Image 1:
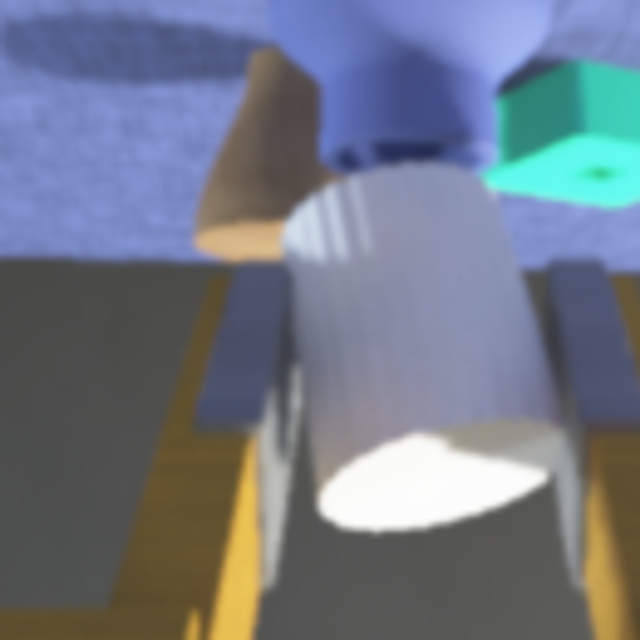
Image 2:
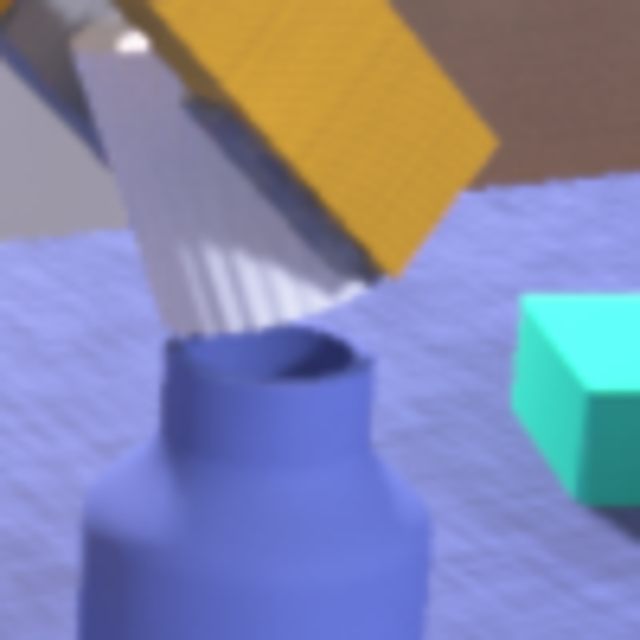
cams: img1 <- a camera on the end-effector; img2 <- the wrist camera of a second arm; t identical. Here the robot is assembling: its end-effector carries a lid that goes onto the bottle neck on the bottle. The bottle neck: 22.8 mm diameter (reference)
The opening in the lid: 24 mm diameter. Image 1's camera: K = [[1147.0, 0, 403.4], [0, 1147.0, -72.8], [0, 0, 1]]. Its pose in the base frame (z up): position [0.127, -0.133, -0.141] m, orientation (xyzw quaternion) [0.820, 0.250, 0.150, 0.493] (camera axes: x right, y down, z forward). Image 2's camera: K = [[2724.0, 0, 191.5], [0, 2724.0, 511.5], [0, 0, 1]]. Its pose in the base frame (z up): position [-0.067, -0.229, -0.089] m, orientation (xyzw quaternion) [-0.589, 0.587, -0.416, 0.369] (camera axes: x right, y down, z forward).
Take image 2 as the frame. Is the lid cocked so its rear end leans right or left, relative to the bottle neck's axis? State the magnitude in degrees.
20° left
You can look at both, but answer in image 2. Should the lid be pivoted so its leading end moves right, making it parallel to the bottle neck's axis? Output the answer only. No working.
no
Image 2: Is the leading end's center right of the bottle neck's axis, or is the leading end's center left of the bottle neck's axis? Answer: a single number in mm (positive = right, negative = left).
1.1
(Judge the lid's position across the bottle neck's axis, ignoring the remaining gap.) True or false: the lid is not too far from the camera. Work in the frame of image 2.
True
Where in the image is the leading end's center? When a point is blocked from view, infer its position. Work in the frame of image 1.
(390, 226)
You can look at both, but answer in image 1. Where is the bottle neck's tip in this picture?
(409, 161)
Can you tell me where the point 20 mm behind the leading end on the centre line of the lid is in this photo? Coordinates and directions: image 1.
(426, 381)
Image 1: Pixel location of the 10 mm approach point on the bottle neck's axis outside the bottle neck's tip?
(409, 240)
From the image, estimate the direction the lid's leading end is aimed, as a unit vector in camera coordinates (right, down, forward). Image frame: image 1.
[-0.21, -0.70, 0.69]
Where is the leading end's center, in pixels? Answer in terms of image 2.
(285, 280)
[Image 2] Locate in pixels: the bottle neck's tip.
(270, 348)
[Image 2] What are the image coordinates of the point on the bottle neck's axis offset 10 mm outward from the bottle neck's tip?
(276, 259)
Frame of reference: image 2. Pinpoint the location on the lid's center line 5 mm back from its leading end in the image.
(272, 236)
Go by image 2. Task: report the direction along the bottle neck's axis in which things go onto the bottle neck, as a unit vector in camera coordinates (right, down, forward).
[-0.06, 0.92, 0.38]
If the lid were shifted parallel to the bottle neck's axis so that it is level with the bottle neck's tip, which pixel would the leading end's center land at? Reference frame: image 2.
(280, 355)
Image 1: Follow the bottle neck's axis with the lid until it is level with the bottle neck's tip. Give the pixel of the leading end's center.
(391, 160)
